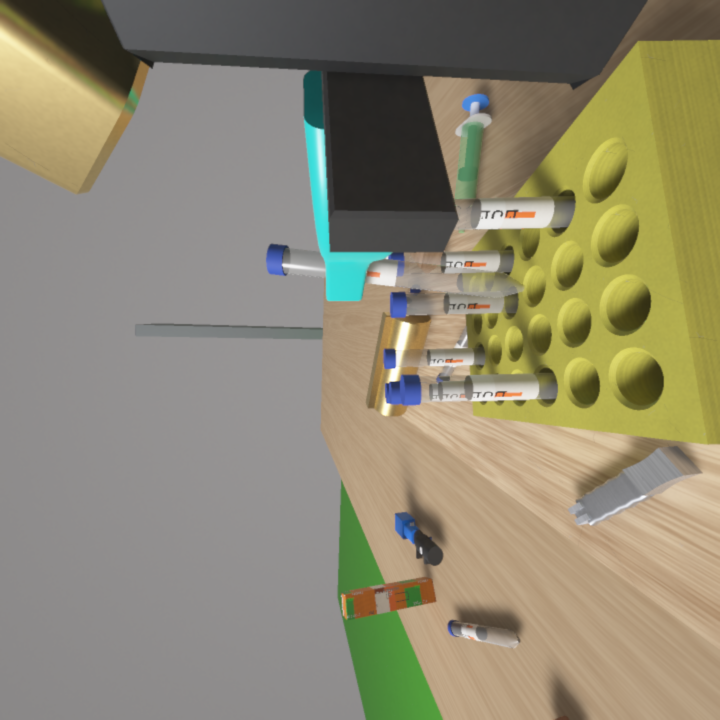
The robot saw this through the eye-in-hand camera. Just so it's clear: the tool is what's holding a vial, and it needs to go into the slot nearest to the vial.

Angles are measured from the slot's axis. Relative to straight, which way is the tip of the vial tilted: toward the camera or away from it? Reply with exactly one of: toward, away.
toward
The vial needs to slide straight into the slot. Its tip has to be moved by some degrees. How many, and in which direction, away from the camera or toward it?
6 degrees, away from the camera.
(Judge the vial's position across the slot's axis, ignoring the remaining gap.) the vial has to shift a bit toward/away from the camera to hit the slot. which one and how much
away, 6 mm
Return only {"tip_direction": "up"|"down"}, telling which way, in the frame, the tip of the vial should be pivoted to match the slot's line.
{"tip_direction": "up"}
